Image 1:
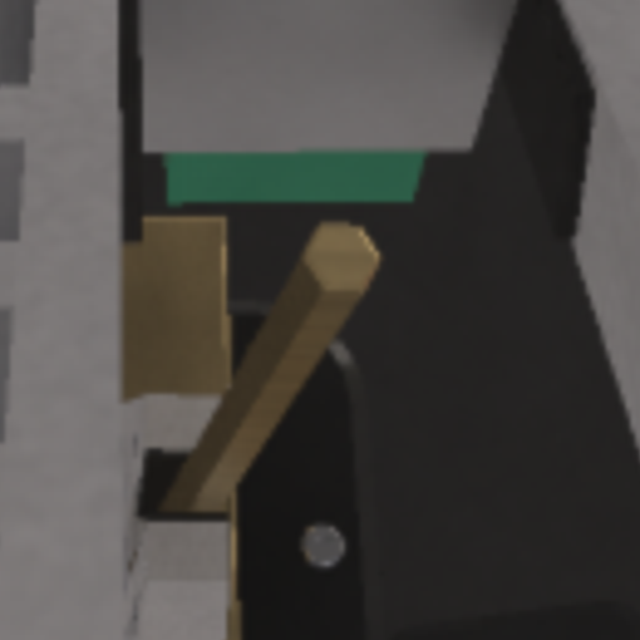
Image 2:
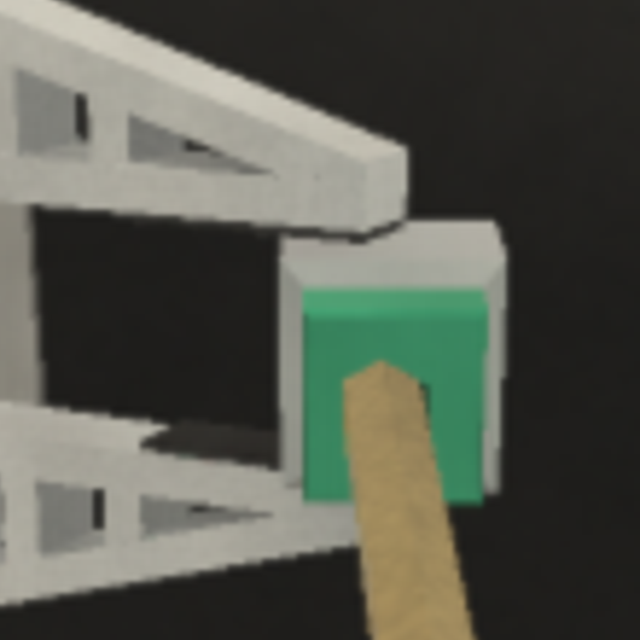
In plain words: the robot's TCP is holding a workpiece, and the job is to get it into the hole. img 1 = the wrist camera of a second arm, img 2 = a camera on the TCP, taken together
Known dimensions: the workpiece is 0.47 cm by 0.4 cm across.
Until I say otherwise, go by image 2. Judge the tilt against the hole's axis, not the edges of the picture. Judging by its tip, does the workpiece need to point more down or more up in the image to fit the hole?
down
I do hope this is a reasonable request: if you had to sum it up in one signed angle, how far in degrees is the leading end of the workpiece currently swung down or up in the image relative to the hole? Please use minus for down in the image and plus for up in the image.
+8°
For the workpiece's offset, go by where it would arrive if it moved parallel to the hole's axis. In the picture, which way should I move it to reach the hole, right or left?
right
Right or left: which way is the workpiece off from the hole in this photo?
It's off to the left.
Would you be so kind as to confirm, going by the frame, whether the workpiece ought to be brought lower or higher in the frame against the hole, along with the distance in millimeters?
Lower, 4.4 mm
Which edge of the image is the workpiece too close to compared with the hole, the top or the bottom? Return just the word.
top
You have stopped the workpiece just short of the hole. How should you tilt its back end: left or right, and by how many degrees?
Left, 3°
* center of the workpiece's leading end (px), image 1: (343, 255)
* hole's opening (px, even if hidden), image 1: (282, 105)
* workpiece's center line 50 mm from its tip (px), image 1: (196, 495)
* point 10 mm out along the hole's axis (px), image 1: (270, 196)
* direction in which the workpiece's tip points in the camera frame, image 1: [0.15, -0.53, -0.83]
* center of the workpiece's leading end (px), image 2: (380, 399)
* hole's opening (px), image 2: (393, 409)
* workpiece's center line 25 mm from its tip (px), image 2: (416, 610)
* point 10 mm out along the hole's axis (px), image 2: (396, 453)
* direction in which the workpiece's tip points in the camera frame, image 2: [-0.03, -0.56, 0.83]
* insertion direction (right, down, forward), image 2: [0.02, -0.44, 0.90]
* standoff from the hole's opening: 15.4 mm
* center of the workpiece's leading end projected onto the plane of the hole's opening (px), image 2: (377, 336)
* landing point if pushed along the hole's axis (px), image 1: (371, 122)
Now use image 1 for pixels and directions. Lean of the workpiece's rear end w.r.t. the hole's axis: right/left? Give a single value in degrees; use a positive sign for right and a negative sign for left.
-8
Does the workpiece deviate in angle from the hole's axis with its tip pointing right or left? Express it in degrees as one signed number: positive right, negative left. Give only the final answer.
8
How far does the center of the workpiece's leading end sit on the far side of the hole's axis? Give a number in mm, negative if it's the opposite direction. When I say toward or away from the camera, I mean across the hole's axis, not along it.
0.0
